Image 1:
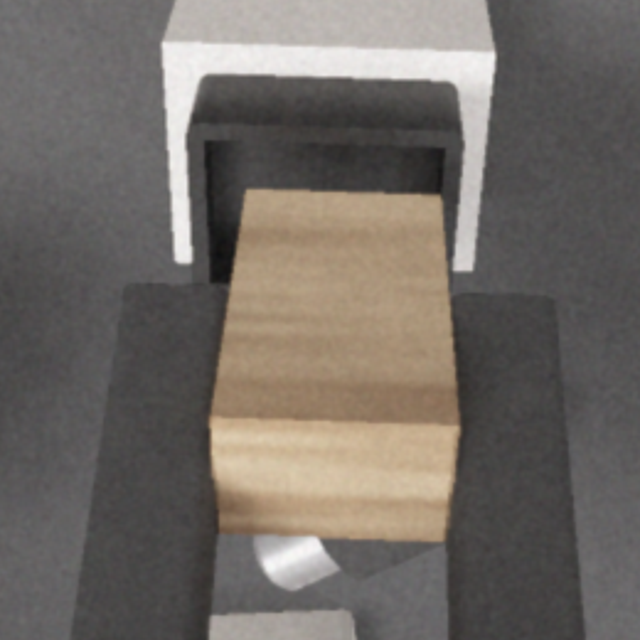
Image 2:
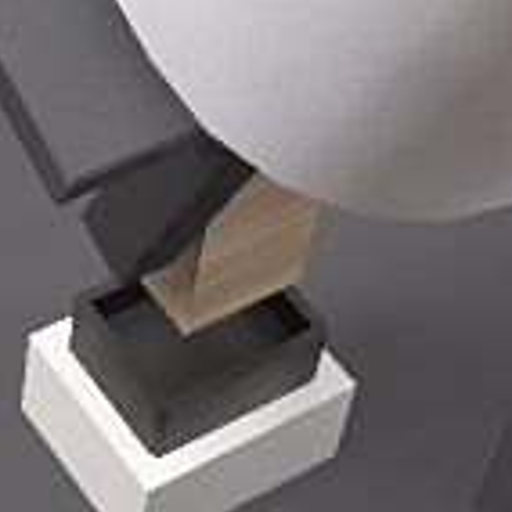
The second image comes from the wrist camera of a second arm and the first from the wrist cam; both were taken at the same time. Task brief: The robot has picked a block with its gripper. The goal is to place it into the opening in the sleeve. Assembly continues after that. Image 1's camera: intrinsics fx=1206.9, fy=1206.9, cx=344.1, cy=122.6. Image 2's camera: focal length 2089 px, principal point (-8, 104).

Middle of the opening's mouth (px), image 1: (323, 218)
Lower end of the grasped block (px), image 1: (341, 243)
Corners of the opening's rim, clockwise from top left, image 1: (203, 139), (445, 147), (433, 290), (209, 283)
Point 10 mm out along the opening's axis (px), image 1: (319, 275)
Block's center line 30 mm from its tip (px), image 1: (333, 461)
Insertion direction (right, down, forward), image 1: [0.02, -0.53, 0.85]
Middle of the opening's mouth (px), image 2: (201, 314)
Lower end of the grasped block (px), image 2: (214, 275)
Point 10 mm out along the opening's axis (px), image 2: (210, 270)
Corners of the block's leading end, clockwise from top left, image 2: (128, 268), (241, 217), (299, 281), (184, 337)
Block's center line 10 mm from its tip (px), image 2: (223, 229)
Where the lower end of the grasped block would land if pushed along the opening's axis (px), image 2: (208, 302)
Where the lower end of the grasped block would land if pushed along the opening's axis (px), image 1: (343, 209)
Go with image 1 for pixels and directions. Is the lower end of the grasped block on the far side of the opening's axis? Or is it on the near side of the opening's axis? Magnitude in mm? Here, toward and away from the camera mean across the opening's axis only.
Near side, 1 mm
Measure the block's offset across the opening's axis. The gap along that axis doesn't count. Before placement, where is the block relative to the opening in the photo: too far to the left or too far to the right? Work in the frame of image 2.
It's too far to the right.
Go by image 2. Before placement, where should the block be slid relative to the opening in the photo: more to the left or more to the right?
It should be slid more to the left.
